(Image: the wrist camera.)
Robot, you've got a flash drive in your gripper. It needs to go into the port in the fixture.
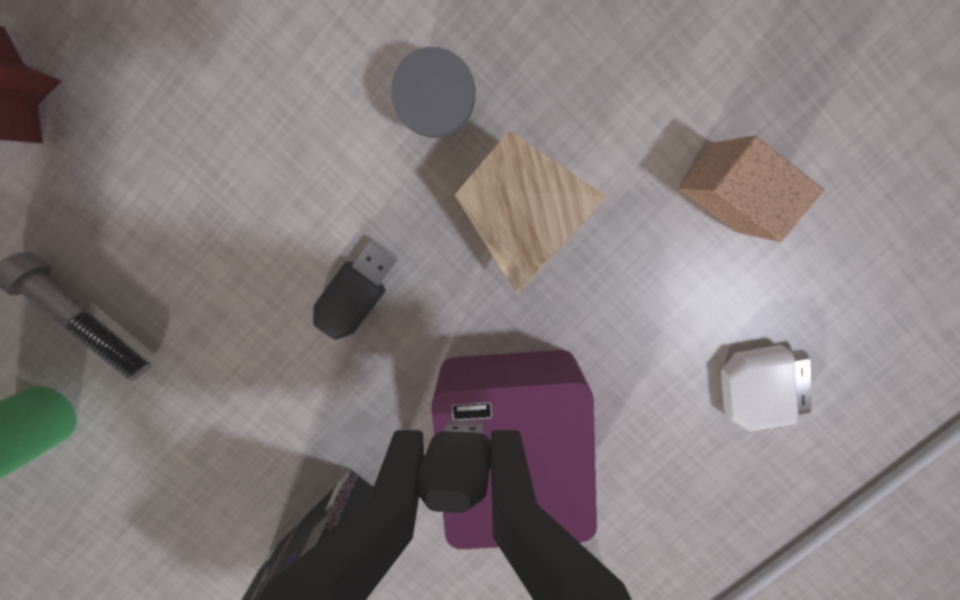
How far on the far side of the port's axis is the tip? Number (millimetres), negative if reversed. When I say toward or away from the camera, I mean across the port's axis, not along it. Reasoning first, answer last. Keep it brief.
Tip at (466, 426), port at (471, 411)
Gap along the axis ≈ 9.2 mm
Pushed straight in, it lands at (467, 413)
Its miss has a component of 2.4 px away from the camera
Scale that way ≈ 2.75 px/mm
Offset = 2.4 / 2.75 = 0.9 mm
Final answer: 0.9
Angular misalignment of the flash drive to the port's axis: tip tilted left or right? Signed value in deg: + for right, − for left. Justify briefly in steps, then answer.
Tip at (466, 426)
30 mm back along its center line: (452, 480)
If it were straight, that would be at (461, 482)
The difference has a component of 9.3 px left
At about 3.87 px/mm, that's 9.3 / 3.87 = 2.4 mm
Its back end leans asin(2.4 / 30) = 5° that way, so its tip points right
Final answer: 5
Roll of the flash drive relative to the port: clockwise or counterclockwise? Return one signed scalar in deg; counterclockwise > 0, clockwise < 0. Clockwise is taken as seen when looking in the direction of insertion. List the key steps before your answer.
Across its tip, its midline runs from (447, 425) to (485, 427)
Matched to the port, that would run from (447, 427) to (485, 426)
So it's rolled about 5° clockwise
Final answer: -5
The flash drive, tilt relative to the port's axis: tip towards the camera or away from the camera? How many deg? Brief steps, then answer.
Tip at (466, 426)
30 mm back along its center line: (452, 480)
If it were straight, that would be at (461, 482)
The difference has a component of 1.0 px towards the camera
At about 3.43 px/mm, that's 1.0 / 3.43 = 0.3 mm
Its back end leans asin(0.3 / 30) = 1° that way, so its tip points away from the camera
Final answer: away, 1°
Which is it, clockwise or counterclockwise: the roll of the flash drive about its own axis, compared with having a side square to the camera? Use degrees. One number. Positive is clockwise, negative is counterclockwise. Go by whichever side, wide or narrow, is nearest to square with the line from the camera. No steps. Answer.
-13
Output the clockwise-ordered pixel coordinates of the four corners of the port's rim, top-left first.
(452, 405), (490, 403), (491, 417), (453, 419)
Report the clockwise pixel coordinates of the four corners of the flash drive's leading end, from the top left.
(447, 419), (485, 421), (485, 434), (447, 432)
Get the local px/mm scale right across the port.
3.0
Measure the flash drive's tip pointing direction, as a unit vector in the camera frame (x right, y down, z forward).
[0.09, -0.22, 0.97]
